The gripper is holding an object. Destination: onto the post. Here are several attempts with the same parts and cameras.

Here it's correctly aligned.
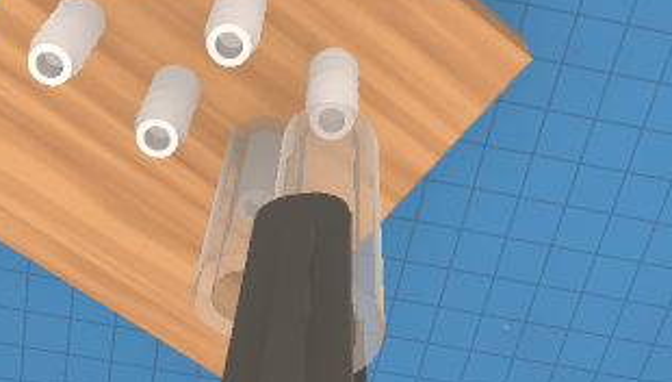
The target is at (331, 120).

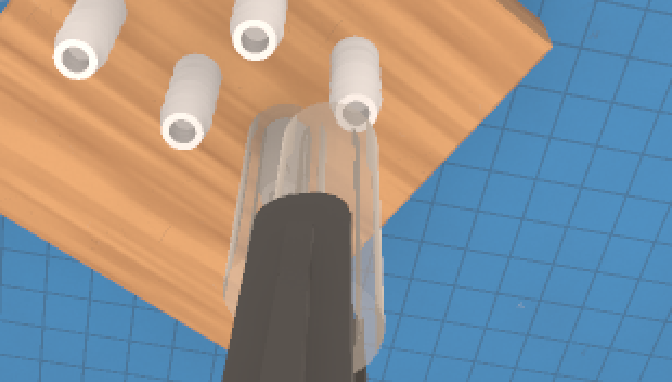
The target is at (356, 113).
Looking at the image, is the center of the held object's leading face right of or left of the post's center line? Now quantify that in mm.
Left, 4.0 mm
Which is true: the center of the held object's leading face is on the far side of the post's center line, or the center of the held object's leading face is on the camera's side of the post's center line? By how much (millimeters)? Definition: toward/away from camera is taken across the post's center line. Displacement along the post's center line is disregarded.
Far side, 0.1 mm
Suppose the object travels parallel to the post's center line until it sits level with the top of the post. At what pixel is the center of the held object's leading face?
(330, 113)
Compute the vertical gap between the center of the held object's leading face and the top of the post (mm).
11.0 mm

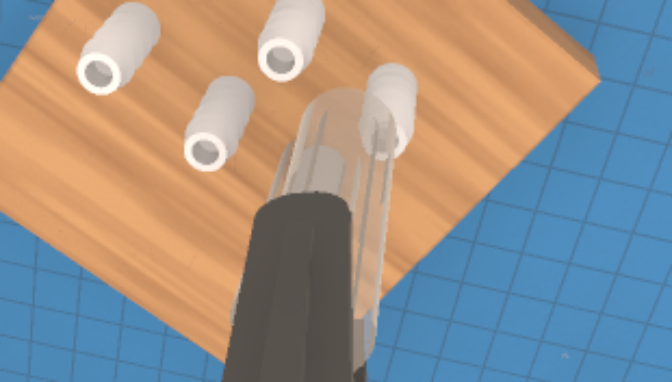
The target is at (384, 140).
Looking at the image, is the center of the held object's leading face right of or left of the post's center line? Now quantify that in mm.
Left, 5.6 mm
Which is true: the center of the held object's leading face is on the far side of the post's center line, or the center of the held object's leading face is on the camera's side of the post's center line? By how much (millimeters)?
Camera's side, 1.8 mm
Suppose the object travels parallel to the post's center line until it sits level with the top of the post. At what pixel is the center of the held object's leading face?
(350, 123)
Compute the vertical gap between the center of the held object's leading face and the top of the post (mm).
2.7 mm

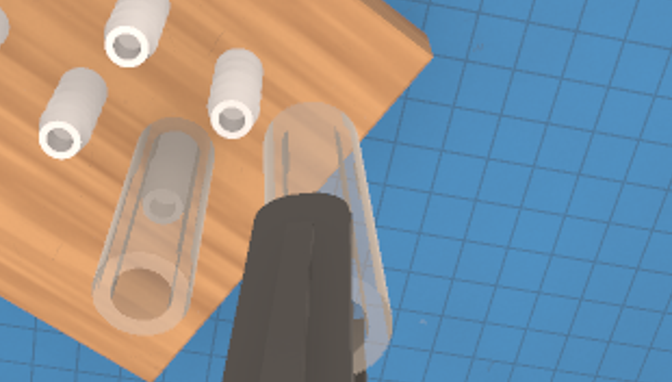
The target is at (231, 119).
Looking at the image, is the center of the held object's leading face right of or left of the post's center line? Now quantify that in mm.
Right, 12.8 mm
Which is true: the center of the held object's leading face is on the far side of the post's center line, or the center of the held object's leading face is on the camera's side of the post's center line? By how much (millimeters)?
Camera's side, 2.2 mm
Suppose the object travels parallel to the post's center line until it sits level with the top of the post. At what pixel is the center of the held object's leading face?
(311, 113)
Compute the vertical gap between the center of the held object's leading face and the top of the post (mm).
12.5 mm

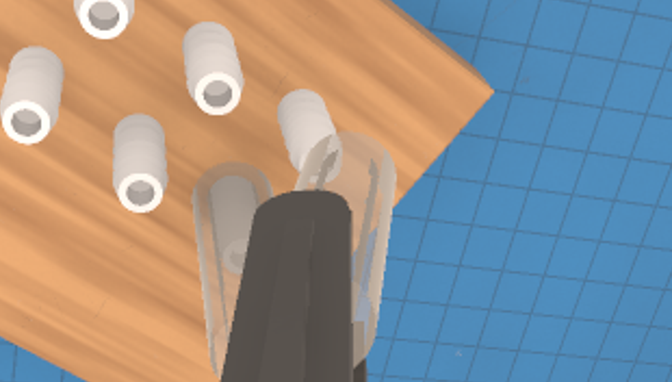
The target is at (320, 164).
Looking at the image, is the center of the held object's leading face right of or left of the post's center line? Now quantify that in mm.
Right, 3.6 mm
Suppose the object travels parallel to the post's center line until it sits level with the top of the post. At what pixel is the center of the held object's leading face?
(344, 162)
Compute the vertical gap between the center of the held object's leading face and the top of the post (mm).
4.9 mm

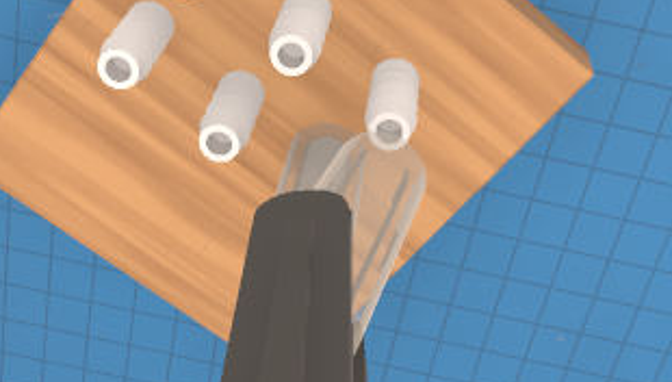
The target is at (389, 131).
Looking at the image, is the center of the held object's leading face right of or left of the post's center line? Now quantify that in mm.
Left, 0.6 mm
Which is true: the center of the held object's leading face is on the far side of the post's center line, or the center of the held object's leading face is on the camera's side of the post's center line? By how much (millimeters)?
Far side, 1.8 mm
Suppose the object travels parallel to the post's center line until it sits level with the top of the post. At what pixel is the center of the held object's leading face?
(384, 141)
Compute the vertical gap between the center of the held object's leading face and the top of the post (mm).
12.6 mm

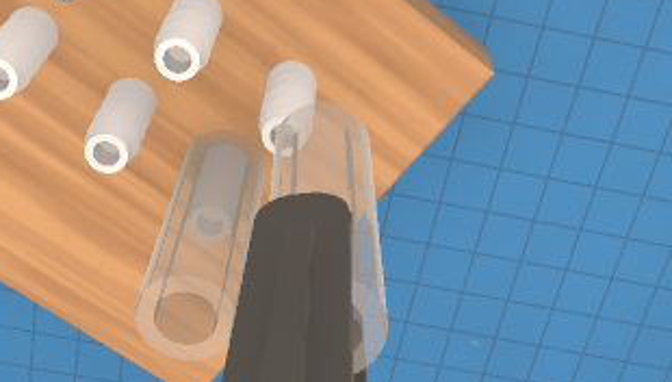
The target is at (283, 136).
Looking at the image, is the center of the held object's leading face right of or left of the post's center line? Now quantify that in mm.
Right, 6.1 mm
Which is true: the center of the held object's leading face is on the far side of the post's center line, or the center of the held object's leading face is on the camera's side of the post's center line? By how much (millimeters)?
Camera's side, 1.4 mm
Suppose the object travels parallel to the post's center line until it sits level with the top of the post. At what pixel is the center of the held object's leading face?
(323, 133)
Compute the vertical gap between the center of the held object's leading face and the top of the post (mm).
4.5 mm

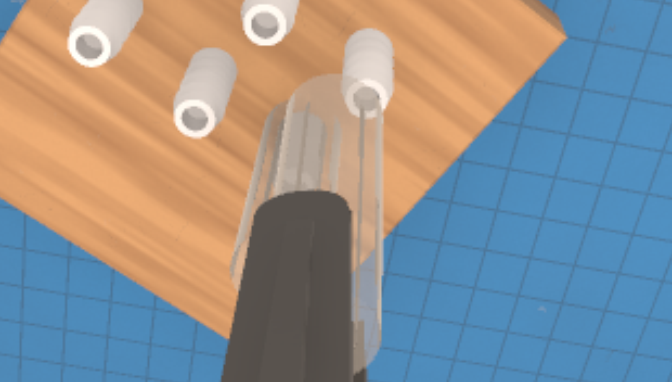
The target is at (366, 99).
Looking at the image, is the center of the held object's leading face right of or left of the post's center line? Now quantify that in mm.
Left, 4.7 mm
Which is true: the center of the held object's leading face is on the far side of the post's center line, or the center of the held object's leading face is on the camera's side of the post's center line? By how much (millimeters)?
Camera's side, 2.3 mm
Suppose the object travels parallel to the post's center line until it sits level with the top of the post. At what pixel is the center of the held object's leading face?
(338, 83)
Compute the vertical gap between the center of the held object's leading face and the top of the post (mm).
13.1 mm
